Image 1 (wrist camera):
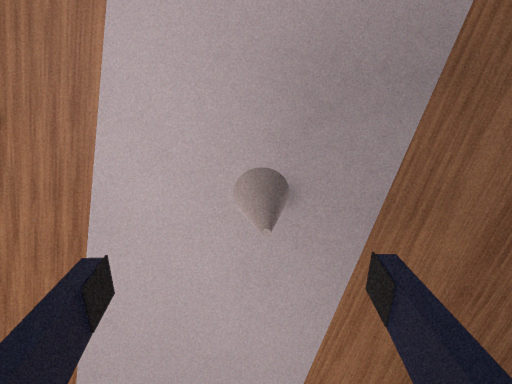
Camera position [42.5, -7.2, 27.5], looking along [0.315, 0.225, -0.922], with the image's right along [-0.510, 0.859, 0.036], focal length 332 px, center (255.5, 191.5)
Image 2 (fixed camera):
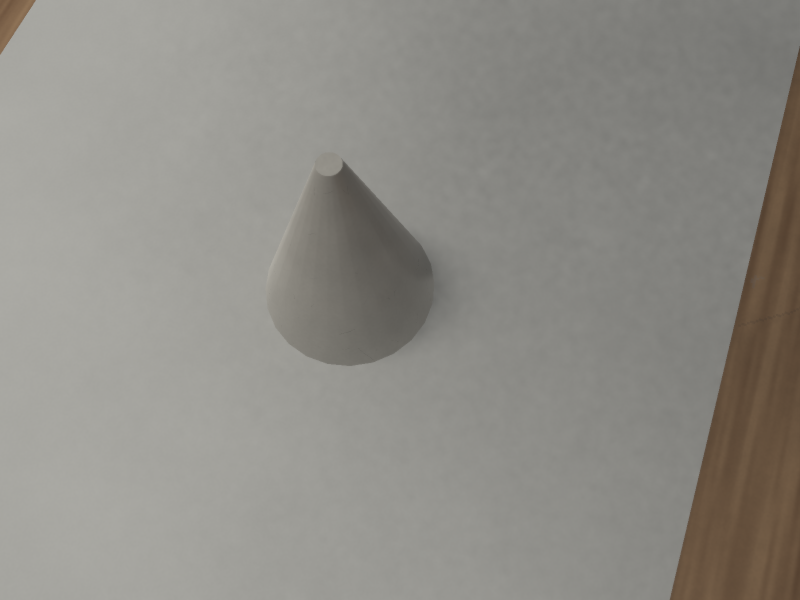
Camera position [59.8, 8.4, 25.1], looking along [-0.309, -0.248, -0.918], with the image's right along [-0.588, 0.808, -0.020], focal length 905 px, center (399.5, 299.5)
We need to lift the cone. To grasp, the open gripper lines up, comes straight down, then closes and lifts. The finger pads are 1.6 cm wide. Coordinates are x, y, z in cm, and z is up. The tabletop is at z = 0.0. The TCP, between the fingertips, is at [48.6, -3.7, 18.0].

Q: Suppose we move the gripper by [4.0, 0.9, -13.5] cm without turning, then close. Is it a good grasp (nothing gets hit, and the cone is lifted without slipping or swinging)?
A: Yes

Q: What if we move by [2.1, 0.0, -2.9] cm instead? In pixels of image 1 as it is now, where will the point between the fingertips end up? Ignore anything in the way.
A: [218, 266]

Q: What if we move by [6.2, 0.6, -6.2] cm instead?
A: [198, 289]
